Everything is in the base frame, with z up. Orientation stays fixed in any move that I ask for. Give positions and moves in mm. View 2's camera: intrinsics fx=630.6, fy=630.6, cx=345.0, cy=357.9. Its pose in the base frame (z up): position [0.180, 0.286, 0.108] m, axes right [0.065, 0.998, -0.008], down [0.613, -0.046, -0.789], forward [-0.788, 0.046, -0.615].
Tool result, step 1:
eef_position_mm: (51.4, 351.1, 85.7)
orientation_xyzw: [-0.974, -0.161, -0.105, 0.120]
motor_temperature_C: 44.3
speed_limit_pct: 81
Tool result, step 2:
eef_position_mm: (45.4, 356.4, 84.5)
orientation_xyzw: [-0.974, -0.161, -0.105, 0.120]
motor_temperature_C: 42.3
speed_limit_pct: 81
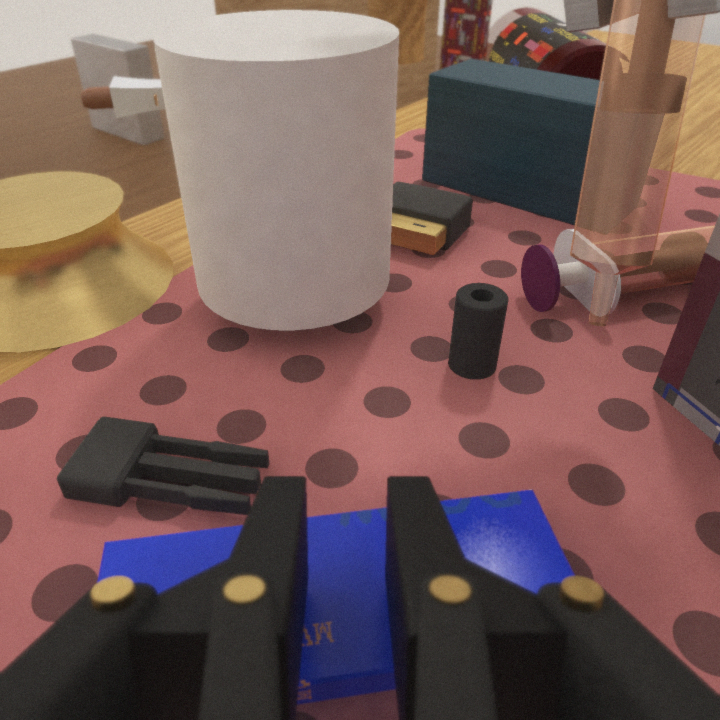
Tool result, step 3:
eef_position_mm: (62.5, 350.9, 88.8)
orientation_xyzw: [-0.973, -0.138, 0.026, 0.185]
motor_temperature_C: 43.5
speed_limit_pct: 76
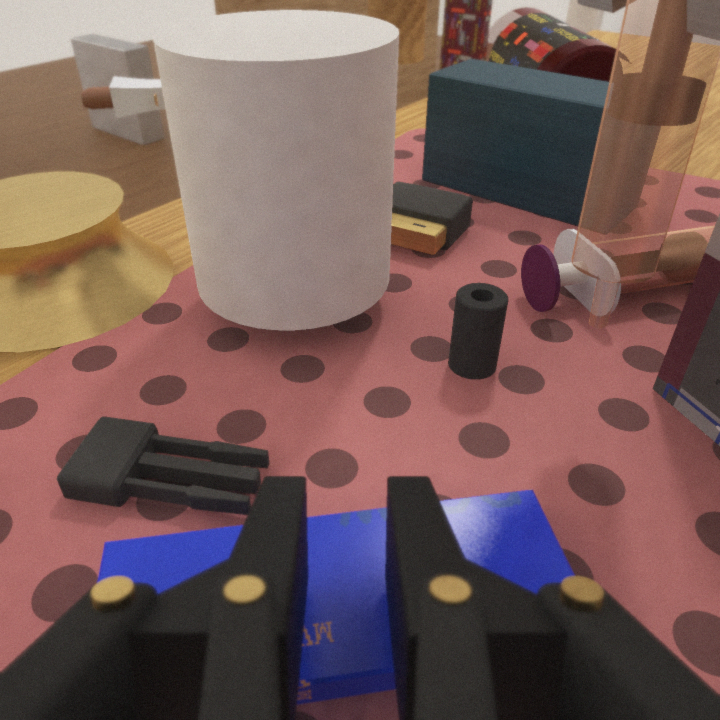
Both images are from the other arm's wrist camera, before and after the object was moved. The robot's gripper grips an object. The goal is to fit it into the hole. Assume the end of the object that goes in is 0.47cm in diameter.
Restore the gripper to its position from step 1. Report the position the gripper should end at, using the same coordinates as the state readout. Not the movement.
(51.4, 351.1, 85.7)
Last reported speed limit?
76%
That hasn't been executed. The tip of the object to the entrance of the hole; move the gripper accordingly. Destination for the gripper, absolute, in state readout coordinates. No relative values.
(41.8, 330.4, 84.3)
